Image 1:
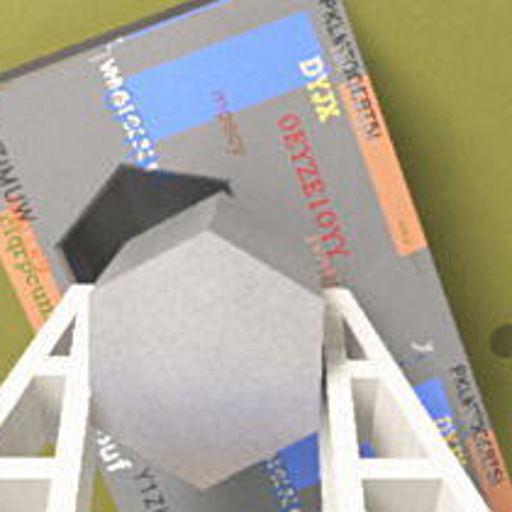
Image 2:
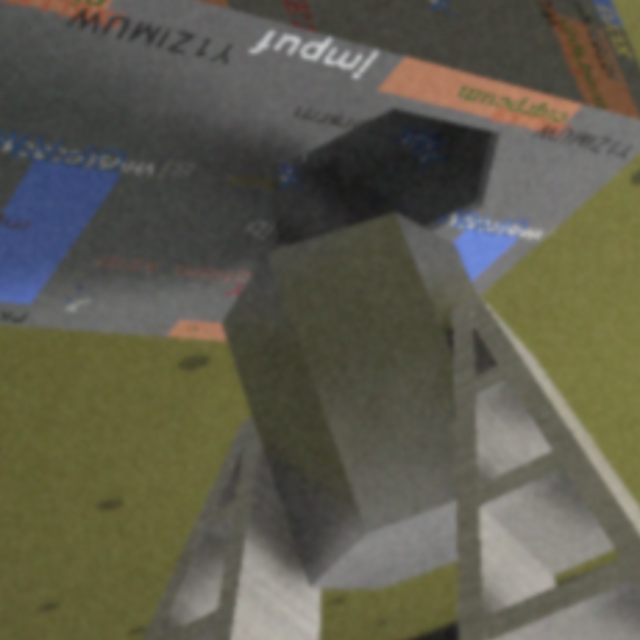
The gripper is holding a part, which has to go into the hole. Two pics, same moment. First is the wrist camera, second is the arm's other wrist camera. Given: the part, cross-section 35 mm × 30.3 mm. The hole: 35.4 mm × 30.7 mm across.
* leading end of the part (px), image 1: (219, 297)
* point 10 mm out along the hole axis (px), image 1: (159, 279)

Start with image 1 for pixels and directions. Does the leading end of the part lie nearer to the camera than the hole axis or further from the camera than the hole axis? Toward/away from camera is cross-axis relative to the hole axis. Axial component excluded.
further

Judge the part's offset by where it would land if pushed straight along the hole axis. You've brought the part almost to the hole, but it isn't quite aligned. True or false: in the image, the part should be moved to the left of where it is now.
True

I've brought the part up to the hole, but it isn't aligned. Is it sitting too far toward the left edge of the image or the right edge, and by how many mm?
The right edge, 10.0 mm

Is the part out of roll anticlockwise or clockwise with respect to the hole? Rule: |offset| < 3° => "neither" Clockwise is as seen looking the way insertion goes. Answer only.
clockwise

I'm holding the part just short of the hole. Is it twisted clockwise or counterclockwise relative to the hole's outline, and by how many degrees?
Clockwise, 22 degrees.
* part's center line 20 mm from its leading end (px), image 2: (387, 407)
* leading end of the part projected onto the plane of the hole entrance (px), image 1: (220, 277)
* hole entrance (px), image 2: (384, 189)

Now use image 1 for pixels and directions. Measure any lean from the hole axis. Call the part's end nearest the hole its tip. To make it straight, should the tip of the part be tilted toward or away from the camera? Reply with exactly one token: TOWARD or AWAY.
TOWARD
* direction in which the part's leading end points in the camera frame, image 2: [-0.37, -0.86, 0.36]

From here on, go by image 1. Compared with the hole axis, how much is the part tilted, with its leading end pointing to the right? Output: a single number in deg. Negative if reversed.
3
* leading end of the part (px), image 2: (340, 283)
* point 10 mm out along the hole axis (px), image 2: (403, 247)
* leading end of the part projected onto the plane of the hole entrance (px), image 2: (321, 216)
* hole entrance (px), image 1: (163, 263)
